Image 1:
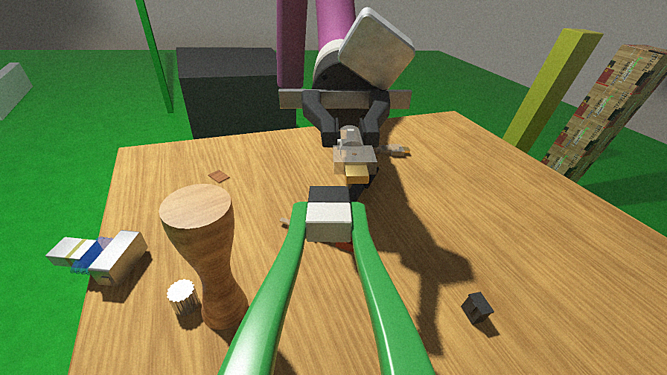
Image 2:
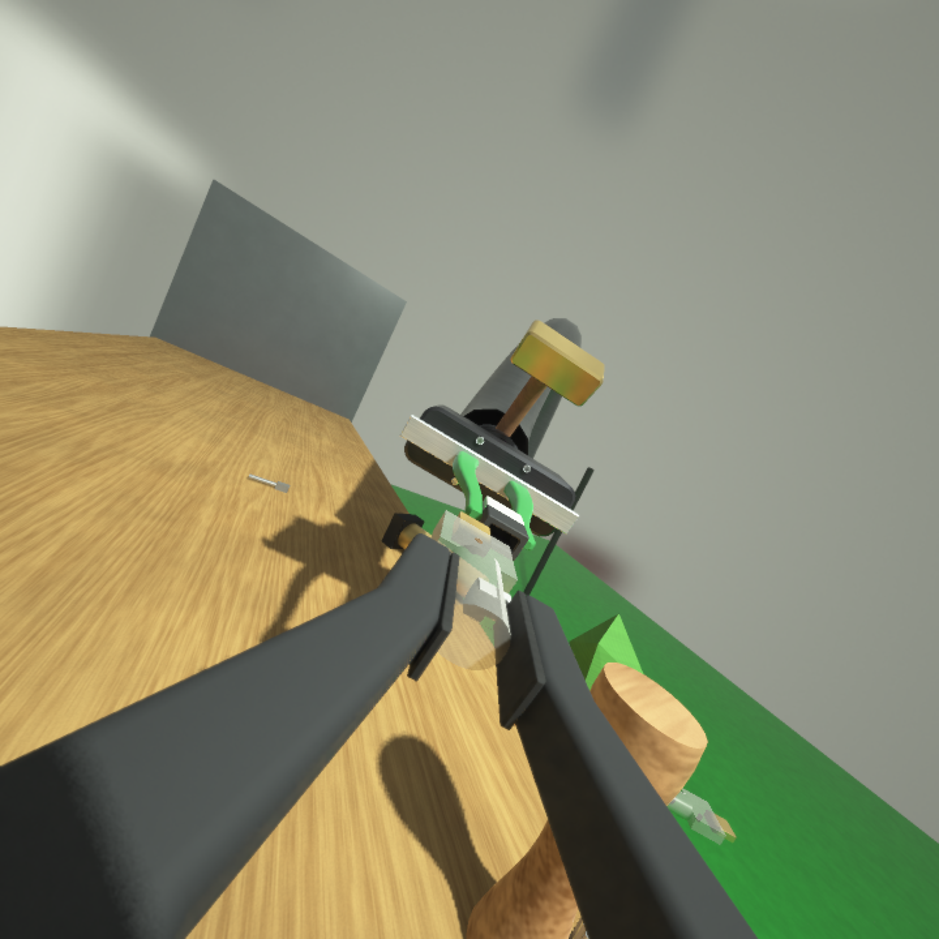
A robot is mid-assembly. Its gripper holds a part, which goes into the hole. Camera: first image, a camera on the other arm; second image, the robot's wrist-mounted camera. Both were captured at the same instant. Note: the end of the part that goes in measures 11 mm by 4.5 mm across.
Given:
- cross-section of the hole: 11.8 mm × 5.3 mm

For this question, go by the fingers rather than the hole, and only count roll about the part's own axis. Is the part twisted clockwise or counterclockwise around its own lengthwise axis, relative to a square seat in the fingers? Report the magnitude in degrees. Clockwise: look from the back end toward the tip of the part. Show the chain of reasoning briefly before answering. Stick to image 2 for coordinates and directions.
Across its tip, its midline runs from (457, 516) to (485, 532)
Square in the fingers, that would run from (457, 516) to (485, 532)
So it's rolled about 0°
Final answer: 0°
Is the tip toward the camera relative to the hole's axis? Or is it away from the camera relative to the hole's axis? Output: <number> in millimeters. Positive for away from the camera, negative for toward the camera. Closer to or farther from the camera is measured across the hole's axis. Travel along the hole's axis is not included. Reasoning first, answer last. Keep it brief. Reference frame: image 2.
Image 2: tip at (471, 524), hole at (501, 538)
Image 1: tip at (357, 179), hole at (329, 195)
Let g be the gap along the axis, d the offset away from image 2's camera, and s the offset to the right in image 2
s ≈ -9.6 mm
In image 2 it looks -5.7 mm out along the axis: 0.38 g + 0.92 d + 0.09 s = -5.7
In image 1 it looks 7.5 mm out along the axis: 0.58 g - 0.66 d + 0.48 s = 7.5
Solving: g = 10.1 mm, d = -9.4 mm
Final answer: -9.4
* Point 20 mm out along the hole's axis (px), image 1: (329, 172)
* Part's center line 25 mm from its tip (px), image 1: (353, 155)
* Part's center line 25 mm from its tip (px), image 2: (471, 560)
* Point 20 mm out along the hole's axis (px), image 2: (506, 564)
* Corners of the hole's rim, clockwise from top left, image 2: (491, 524), (519, 540), (511, 552), (483, 536)
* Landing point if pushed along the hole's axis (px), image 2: (472, 514)
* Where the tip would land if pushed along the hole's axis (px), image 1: (359, 191)
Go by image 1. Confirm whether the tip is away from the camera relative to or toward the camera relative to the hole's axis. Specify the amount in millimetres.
0.8 mm toward
